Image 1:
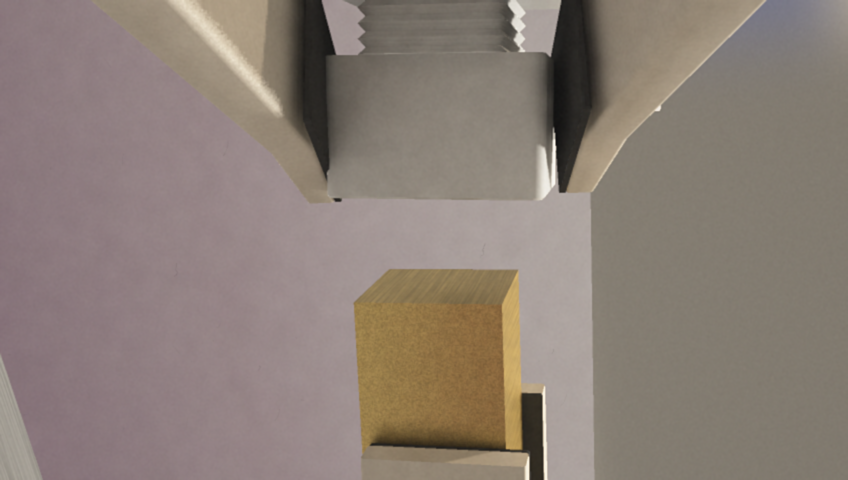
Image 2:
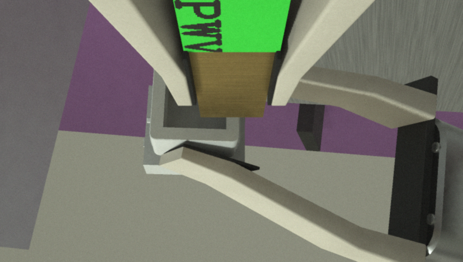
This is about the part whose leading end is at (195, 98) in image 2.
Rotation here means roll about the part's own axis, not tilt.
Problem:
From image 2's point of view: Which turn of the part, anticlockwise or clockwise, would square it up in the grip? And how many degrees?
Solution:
10° clockwise
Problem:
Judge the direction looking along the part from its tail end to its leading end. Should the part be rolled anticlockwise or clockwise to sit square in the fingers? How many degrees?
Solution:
10° anticlockwise
